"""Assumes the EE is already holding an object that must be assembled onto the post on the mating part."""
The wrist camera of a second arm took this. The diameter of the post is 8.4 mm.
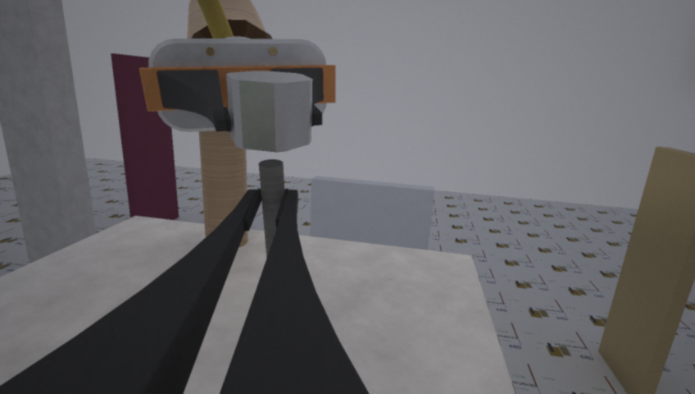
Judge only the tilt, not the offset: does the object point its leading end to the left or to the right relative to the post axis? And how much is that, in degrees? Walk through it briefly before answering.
Leading end at x=271, y=140
20 mm back along its center line: x=269, y=79
If it were straight, that would be at x=267, y=79
The difference has a component of 2.5 px to the right
At about 3.2 px/mm, that's 2.5 / 3.2 = 0.8 mm
Its rear end leans asin(0.8 / 20) = 2° that way, so its leading end points to the left
=> left, 2°
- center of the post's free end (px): x=270, y=163
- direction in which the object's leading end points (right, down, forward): [-0.06, 0.91, 0.42]
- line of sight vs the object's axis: 74°
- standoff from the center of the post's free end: 7.8 mm
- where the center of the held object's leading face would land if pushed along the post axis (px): x=272, y=161
